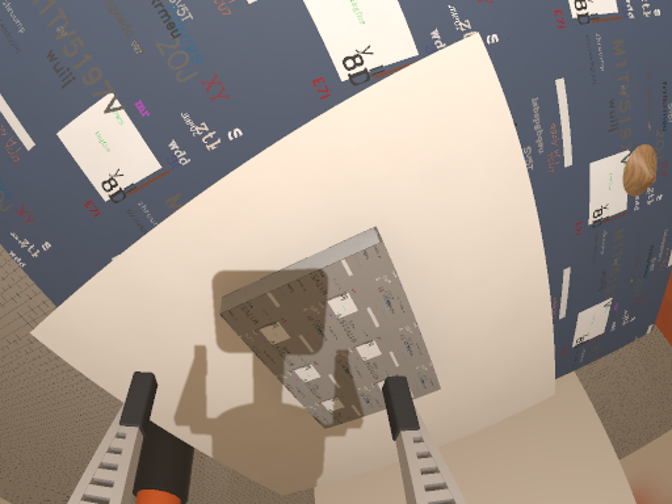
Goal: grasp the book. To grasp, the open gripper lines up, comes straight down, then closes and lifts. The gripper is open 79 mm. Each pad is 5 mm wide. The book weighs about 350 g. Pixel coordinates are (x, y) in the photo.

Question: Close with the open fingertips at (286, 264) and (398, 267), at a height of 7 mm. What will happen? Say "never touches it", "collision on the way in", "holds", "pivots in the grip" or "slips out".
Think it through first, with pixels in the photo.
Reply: Way in: clear.
The fingers overlap it by 13 mm from their tips.
They meet a corner or a slope.
That's too steep for friction to hold.
Answer: slips out
